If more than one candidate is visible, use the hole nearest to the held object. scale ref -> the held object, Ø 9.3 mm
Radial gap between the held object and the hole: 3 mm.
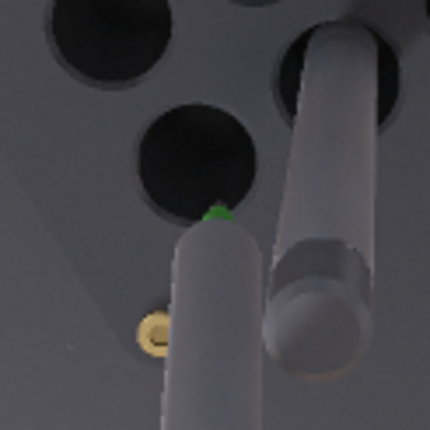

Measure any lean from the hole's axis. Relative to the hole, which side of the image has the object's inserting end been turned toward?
Left
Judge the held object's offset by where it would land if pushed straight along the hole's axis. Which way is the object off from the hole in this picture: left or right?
right
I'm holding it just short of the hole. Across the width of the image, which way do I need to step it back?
To the left.
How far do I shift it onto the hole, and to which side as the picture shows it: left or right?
4.9 mm to the left
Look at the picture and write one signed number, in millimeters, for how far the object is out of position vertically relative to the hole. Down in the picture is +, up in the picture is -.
-3.2 mm
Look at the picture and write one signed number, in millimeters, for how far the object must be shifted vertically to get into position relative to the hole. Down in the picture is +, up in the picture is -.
+3.2 mm
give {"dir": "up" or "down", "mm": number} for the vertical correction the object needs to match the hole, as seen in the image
{"dir": "down", "mm": 3.2}
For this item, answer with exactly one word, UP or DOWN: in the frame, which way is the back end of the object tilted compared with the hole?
DOWN
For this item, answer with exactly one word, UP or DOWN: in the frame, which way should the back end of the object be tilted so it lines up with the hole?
UP
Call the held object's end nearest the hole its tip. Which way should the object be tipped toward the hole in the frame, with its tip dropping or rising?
dropping
